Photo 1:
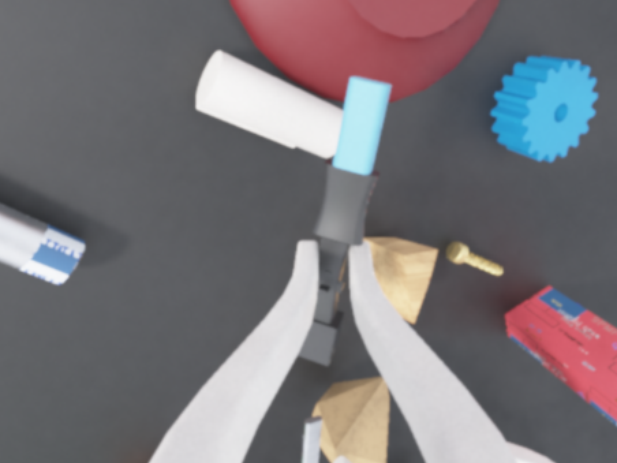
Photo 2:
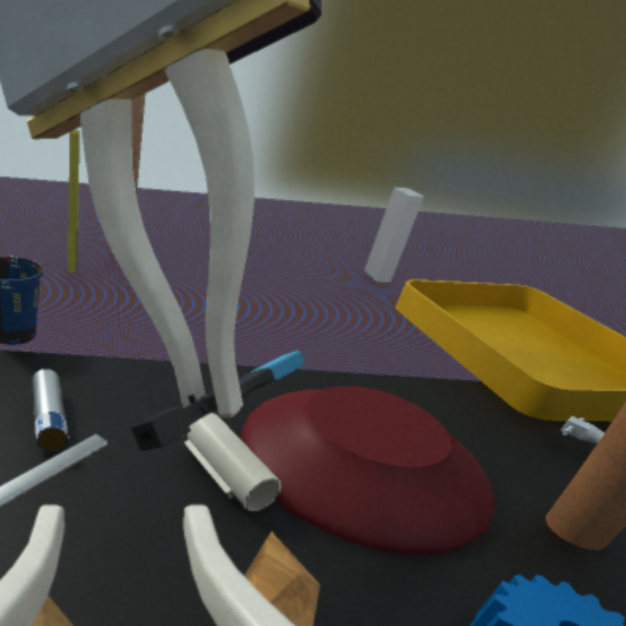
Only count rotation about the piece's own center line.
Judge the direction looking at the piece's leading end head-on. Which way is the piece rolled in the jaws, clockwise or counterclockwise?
Counterclockwise
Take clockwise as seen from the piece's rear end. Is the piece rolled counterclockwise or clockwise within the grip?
Clockwise
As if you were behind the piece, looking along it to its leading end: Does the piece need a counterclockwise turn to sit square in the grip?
Yes
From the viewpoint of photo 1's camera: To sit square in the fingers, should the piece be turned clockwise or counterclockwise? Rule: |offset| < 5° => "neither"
Counterclockwise
